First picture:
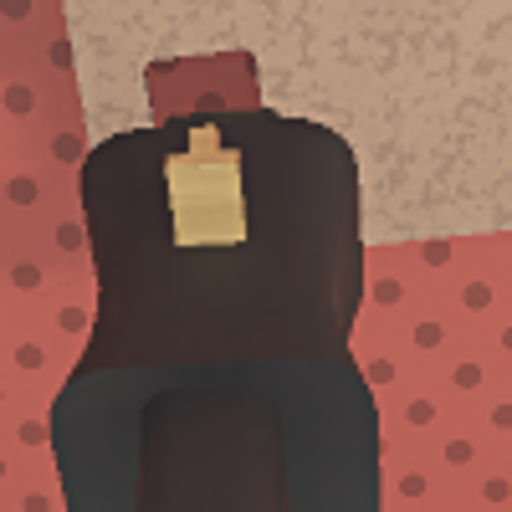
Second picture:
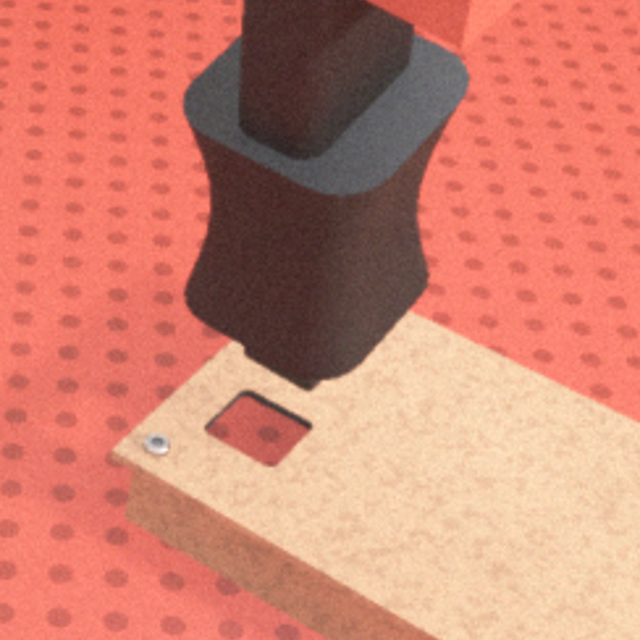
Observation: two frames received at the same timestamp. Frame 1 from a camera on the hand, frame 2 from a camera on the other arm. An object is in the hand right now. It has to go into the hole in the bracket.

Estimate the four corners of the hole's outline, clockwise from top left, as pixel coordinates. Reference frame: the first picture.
(141, 61), (255, 47), (269, 157), (160, 169)
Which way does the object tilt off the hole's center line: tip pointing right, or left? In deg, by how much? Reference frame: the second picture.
right, 5.6°
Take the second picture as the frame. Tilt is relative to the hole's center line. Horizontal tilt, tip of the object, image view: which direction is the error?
Right
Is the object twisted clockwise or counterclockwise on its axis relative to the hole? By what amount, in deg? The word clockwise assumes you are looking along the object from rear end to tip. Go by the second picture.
clockwise, 2.8°
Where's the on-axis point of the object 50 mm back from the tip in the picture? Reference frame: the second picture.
(322, 117)
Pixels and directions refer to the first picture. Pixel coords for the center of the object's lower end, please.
(227, 157)
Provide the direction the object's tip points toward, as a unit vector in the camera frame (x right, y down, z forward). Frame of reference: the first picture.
[0.00, -0.72, 0.70]
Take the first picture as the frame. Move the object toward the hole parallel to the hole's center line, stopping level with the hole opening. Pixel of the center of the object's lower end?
(233, 104)
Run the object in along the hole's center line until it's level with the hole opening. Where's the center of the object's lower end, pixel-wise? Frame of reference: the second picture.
(277, 436)
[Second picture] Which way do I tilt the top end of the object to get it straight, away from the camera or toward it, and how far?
Away from the camera, 12.9 degrees
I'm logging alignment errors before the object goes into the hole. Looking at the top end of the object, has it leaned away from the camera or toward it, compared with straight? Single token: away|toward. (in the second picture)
toward
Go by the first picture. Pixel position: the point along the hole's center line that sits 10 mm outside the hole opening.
(202, 135)
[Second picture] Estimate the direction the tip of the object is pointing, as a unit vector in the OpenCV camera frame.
[0.11, 0.51, 0.85]
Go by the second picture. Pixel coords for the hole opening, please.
(258, 427)
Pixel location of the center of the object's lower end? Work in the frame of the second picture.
(299, 349)
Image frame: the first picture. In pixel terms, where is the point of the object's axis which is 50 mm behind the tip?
(221, 448)
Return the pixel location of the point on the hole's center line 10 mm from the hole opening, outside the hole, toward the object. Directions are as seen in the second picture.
(269, 384)
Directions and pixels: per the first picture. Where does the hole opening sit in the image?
(206, 109)
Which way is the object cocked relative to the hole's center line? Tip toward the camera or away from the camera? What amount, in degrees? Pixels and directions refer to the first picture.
toward, 13.7°
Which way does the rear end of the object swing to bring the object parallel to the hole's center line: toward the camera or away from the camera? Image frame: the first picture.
toward
